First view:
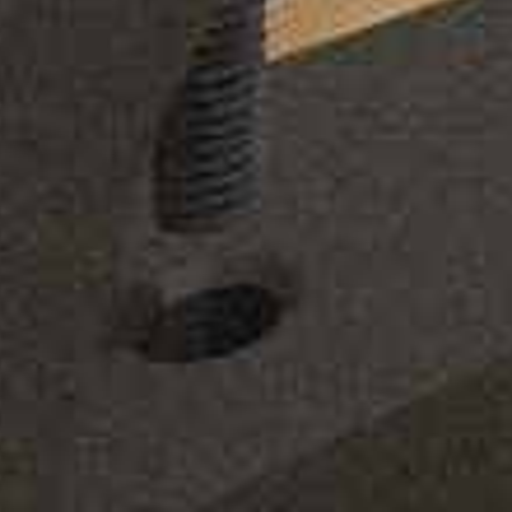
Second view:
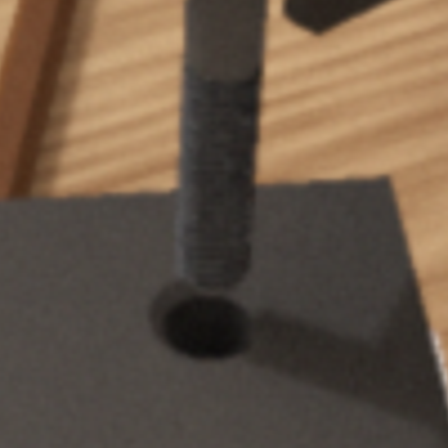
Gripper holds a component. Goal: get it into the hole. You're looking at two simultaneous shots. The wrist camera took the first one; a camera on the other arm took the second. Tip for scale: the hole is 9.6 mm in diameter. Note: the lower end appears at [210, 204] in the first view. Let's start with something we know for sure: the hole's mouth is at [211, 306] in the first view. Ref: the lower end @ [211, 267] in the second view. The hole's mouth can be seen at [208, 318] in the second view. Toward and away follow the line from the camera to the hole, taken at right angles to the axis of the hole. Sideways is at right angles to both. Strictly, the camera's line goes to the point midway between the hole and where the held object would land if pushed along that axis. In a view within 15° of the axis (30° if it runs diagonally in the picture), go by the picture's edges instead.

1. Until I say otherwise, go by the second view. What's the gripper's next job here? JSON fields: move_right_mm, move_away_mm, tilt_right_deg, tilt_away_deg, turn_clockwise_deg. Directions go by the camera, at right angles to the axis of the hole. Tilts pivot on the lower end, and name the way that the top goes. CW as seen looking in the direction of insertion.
{"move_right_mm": 0.0, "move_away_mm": 0.0, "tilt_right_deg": 0, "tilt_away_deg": 0, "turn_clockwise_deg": 0}
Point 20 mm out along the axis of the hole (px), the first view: [208, 34]
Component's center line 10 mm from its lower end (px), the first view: [208, 68]
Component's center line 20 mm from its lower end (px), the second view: [220, 120]
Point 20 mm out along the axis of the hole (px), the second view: [216, 177]
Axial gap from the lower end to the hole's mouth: 7.5 mm
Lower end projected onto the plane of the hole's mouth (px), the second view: [208, 318]
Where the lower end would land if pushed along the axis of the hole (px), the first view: [211, 306]
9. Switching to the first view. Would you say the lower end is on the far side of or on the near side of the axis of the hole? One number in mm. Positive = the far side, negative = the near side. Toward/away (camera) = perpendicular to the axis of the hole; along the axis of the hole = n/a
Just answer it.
0.0
